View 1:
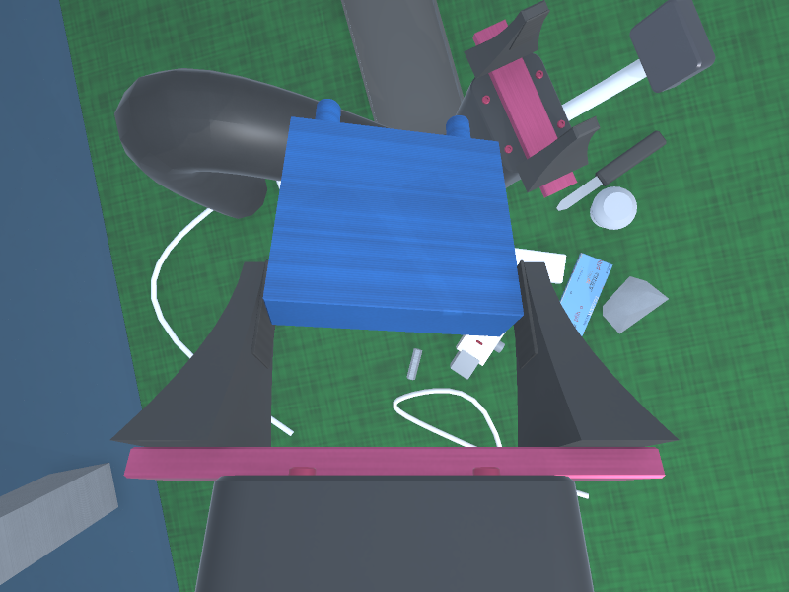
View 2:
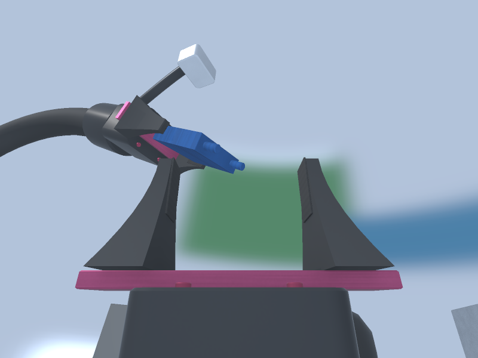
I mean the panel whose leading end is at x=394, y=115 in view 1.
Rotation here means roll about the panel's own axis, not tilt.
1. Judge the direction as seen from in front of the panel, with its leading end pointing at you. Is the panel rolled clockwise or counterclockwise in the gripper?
counterclockwise
